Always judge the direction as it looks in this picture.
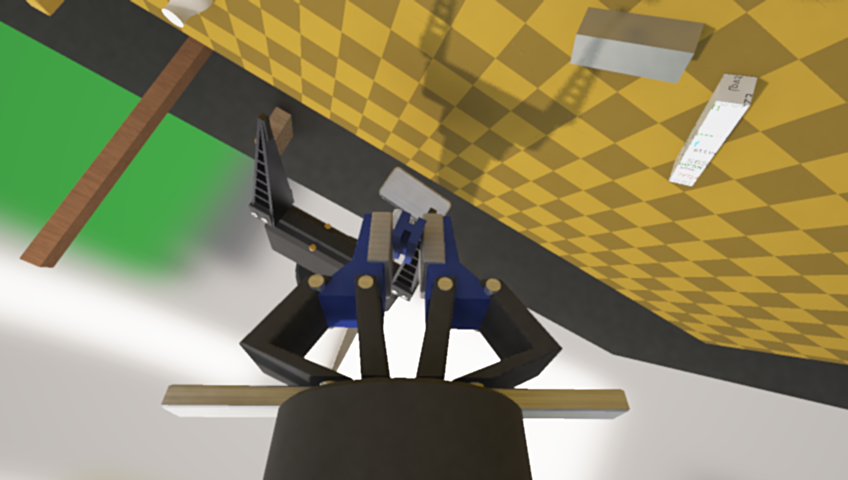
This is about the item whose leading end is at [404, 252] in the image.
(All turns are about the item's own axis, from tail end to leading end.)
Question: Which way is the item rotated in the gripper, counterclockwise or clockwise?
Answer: clockwise
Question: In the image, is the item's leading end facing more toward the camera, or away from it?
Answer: away
